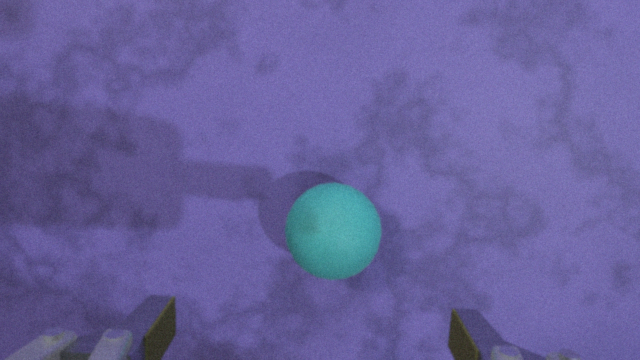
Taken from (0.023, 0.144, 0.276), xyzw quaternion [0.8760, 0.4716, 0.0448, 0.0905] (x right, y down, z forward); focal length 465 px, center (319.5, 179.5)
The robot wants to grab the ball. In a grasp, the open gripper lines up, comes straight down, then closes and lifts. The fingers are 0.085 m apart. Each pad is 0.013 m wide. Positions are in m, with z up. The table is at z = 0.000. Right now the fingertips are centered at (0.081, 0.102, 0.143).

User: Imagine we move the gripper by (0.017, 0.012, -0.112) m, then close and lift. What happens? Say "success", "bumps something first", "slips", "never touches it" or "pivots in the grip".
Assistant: success

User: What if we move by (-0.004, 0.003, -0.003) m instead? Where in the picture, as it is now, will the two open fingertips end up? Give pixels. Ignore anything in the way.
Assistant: (180, 296) and (449, 307)

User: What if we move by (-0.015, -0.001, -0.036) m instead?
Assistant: (179, 239) and (402, 249)

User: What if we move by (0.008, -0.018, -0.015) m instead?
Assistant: (163, 337) and (406, 348)
